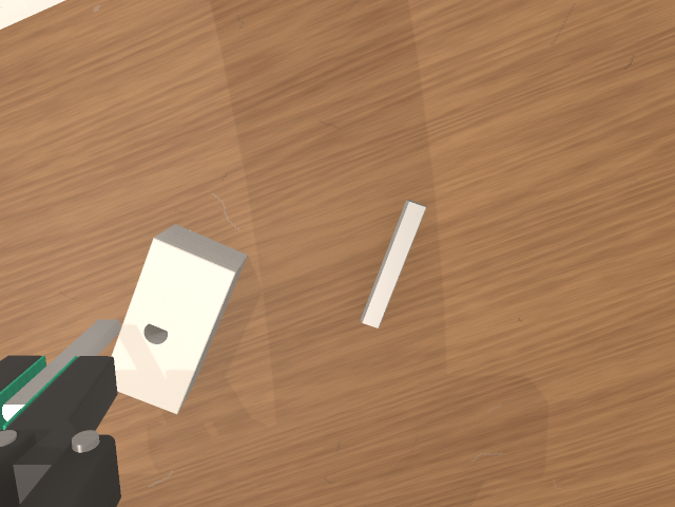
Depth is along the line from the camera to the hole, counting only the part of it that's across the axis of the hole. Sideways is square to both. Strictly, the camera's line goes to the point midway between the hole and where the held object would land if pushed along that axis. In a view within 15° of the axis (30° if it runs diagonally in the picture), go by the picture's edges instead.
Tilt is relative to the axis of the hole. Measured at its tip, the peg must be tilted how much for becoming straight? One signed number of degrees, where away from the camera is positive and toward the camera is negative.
-1.8°
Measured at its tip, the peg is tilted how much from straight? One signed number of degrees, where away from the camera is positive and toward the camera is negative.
+1.8°
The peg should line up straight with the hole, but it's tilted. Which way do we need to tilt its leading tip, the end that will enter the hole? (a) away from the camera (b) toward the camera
b
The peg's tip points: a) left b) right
a
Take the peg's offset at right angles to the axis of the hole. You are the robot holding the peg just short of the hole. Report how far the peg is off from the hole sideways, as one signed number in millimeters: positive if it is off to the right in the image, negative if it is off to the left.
-12.6 mm
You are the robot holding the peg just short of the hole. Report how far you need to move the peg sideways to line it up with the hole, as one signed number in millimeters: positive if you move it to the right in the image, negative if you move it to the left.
+12.6 mm
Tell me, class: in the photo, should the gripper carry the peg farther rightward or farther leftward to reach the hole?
It should carry it farther rightward.
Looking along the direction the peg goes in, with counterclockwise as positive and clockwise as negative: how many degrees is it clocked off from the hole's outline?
22.7°
